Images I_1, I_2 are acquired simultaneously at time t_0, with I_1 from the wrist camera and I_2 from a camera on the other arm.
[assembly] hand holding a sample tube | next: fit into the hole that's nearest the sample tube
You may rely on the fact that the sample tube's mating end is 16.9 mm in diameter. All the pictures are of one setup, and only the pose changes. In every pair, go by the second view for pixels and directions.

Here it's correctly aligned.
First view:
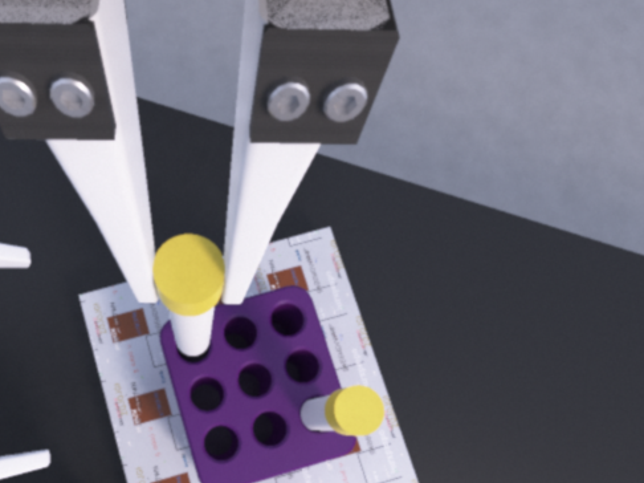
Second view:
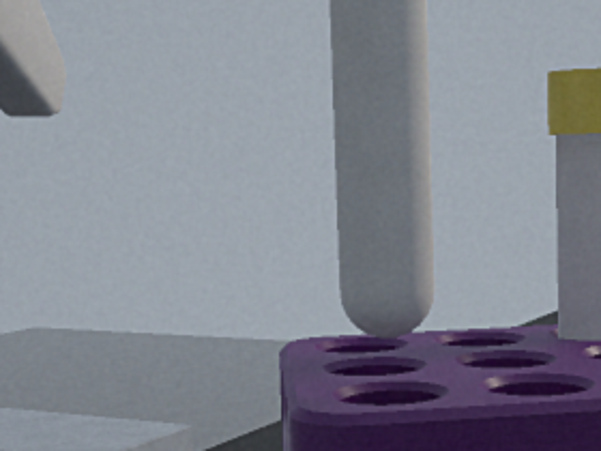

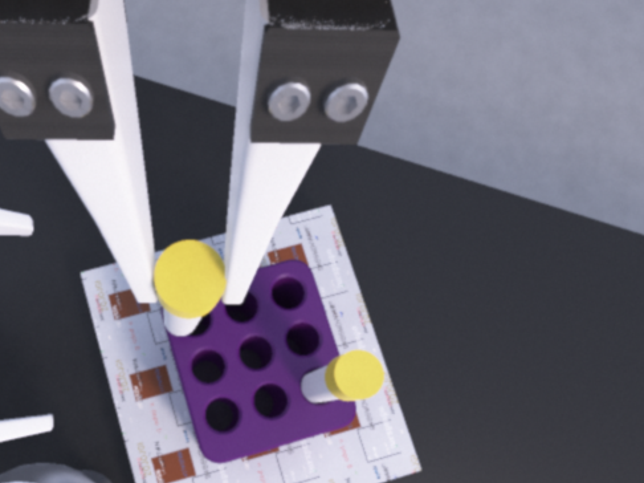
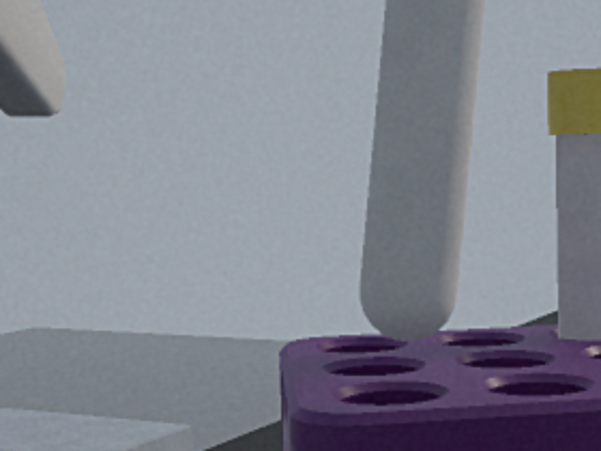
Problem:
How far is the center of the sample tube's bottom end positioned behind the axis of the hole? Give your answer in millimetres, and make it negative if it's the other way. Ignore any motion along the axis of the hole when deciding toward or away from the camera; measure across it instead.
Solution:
-7.9
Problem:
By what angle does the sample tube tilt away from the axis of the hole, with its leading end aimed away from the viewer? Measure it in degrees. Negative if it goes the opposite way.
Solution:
-3
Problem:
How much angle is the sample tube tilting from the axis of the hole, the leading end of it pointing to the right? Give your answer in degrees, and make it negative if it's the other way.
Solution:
-7
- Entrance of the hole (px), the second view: (390, 392)
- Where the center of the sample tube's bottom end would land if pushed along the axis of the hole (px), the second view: (405, 401)
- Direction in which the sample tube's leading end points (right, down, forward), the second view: [-0.10, 0.99, 0.06]
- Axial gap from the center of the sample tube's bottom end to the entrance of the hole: 10.7 mm

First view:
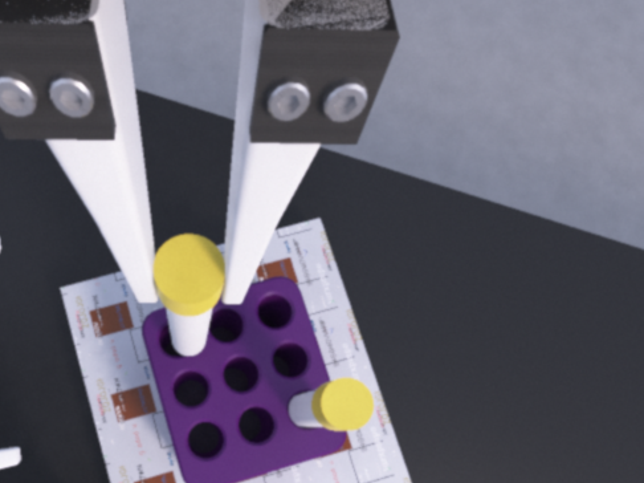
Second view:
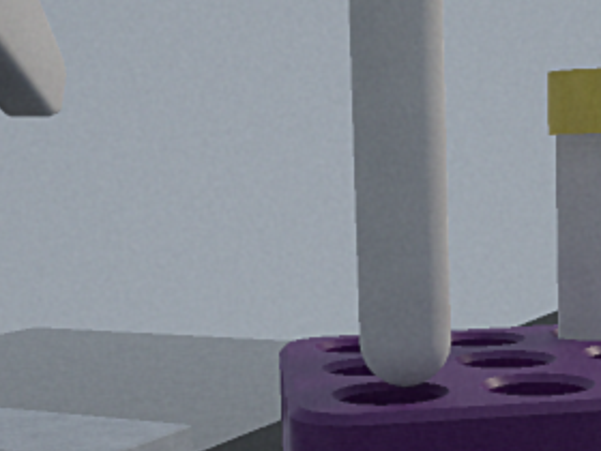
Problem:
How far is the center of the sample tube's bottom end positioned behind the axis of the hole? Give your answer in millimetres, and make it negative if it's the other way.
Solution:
6.1
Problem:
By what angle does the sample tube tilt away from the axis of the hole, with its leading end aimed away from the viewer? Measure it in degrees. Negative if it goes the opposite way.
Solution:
-1
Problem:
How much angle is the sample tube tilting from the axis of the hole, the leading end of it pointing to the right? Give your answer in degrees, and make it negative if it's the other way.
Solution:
0
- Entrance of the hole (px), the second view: (390, 392)
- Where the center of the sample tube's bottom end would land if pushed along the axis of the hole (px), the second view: (406, 385)
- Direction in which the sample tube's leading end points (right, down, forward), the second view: [0.02, 0.99, 0.10]
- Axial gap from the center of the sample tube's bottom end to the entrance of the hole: 0.2 mm

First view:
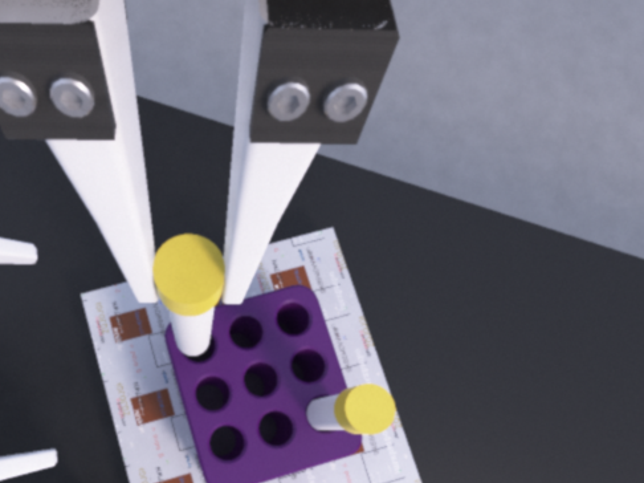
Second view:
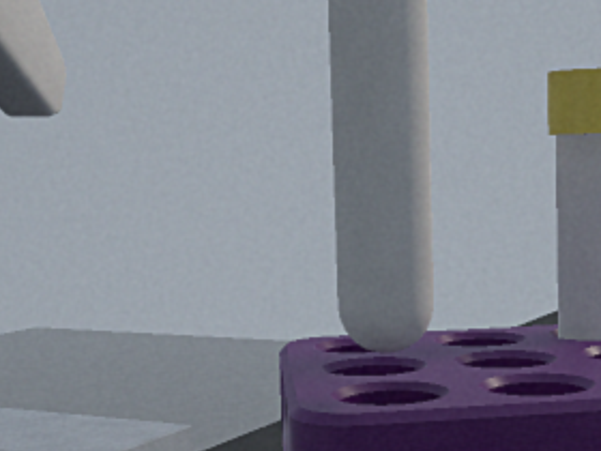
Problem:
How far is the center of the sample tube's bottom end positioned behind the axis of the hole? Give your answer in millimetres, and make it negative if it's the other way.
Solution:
-3.1
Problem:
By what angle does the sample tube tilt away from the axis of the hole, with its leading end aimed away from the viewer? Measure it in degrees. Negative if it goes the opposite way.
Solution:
1
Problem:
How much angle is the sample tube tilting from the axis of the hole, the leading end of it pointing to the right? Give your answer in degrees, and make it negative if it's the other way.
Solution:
0
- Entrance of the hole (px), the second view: (390, 392)
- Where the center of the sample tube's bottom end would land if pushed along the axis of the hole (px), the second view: (388, 396)
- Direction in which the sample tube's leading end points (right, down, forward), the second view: [0.02, 0.99, 0.13]
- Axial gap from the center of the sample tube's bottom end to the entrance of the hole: 8.1 mm

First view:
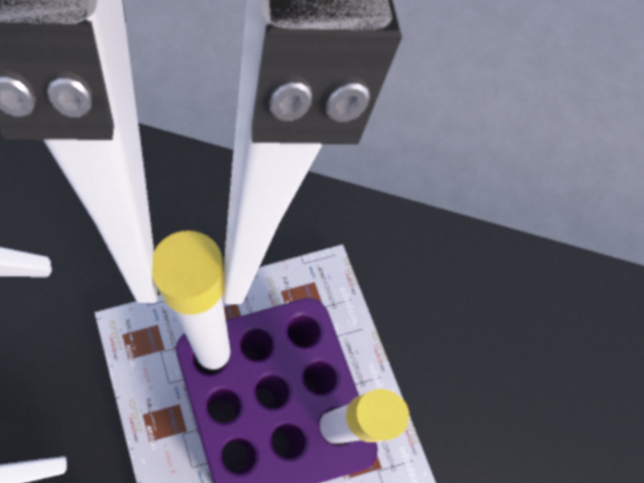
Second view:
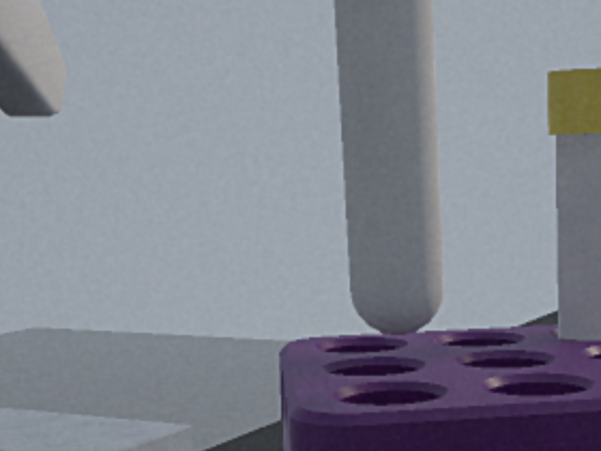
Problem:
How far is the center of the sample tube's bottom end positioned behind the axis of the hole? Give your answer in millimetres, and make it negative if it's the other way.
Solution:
2.1
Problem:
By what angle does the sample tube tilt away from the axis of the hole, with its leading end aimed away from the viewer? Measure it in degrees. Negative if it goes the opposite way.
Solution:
5
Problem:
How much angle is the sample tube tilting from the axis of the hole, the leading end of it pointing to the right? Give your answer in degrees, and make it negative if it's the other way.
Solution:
1
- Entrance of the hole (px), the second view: (390, 392)
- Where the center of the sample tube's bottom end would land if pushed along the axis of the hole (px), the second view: (400, 389)
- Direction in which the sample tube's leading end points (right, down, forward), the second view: [0.04, 0.98, 0.20]
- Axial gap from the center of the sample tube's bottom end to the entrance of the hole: 10.4 mm

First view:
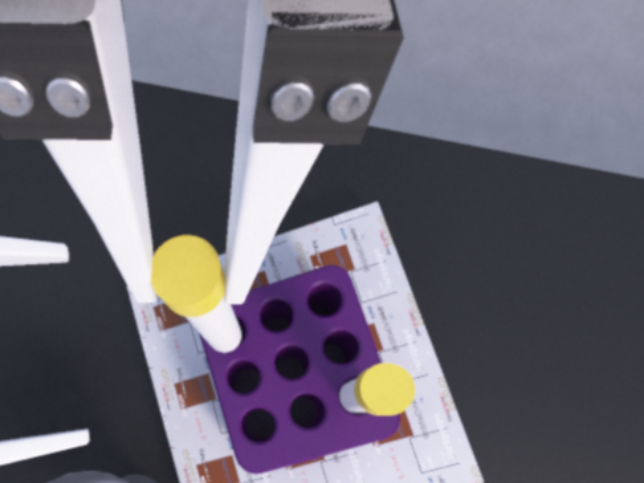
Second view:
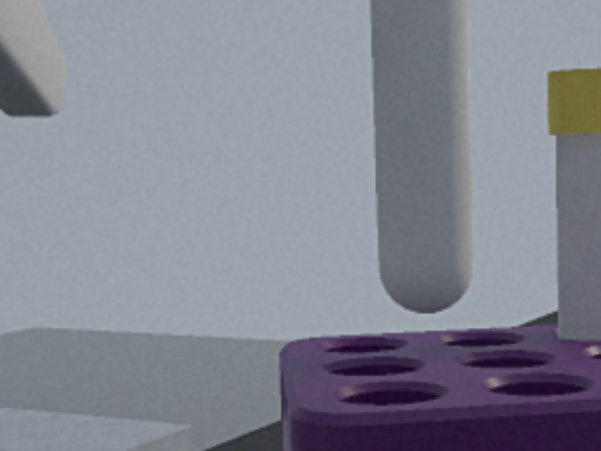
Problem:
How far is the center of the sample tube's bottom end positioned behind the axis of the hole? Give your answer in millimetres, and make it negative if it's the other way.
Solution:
-1.3
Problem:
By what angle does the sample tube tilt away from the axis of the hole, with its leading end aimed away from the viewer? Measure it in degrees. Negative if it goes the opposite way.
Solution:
0
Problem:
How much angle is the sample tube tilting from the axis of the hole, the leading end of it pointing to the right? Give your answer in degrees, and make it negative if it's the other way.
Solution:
0
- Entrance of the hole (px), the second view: (390, 392)
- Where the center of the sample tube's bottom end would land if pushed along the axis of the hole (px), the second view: (429, 392)
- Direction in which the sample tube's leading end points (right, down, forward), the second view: [0.03, 0.99, 0.11]
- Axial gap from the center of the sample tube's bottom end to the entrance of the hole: 14.5 mm
